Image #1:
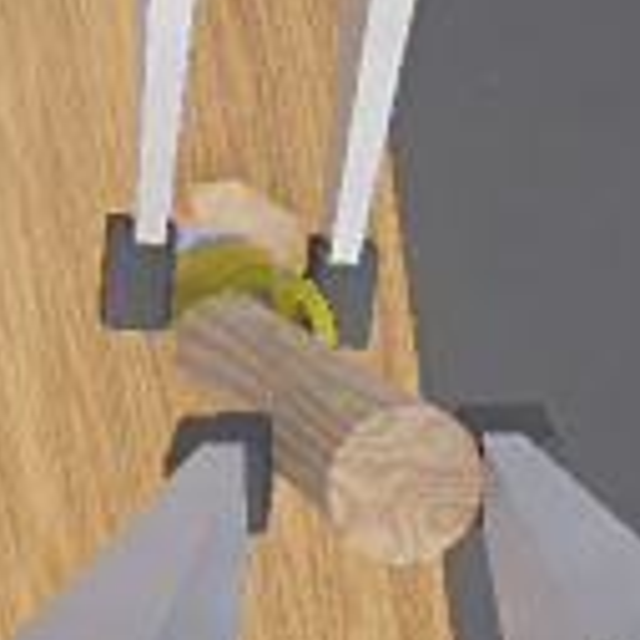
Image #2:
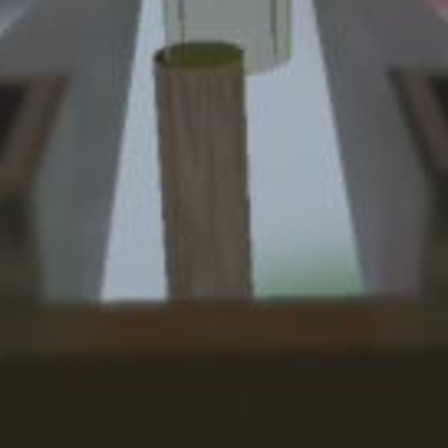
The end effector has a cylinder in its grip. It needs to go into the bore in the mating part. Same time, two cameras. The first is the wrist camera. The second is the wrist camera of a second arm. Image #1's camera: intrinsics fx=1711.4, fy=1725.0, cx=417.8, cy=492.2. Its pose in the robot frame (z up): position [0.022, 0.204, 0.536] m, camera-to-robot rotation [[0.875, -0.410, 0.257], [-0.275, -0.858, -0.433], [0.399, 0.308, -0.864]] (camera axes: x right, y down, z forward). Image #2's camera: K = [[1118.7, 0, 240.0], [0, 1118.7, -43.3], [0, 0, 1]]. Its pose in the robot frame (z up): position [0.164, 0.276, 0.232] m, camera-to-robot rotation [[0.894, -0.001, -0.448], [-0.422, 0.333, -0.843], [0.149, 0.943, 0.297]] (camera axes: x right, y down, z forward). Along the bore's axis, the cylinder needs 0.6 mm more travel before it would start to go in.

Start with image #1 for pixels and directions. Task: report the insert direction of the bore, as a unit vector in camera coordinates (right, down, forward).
[-0.28, -0.27, 0.92]
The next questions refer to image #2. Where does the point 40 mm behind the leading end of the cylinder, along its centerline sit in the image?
[208, 265]
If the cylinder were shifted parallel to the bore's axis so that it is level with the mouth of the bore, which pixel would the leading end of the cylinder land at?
[198, 51]
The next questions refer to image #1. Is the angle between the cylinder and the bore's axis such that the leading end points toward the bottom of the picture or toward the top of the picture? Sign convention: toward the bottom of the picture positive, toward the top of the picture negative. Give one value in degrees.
2.5
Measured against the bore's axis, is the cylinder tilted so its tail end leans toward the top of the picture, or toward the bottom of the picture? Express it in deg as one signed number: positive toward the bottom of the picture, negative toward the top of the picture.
-2.5
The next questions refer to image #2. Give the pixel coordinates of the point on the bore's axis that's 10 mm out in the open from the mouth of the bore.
[229, 108]
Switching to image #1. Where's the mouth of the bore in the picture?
[262, 338]
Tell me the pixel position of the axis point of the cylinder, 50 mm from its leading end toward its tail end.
[311, 412]
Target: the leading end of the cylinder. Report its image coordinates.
[226, 347]
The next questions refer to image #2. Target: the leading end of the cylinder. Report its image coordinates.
[198, 54]
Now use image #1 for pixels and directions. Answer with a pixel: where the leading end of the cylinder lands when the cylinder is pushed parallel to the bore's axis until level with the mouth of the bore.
[225, 347]
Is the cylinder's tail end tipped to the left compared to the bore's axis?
no
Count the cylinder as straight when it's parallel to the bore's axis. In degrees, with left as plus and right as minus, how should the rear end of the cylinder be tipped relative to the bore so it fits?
+1.7°
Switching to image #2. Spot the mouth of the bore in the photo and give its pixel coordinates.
[228, 54]
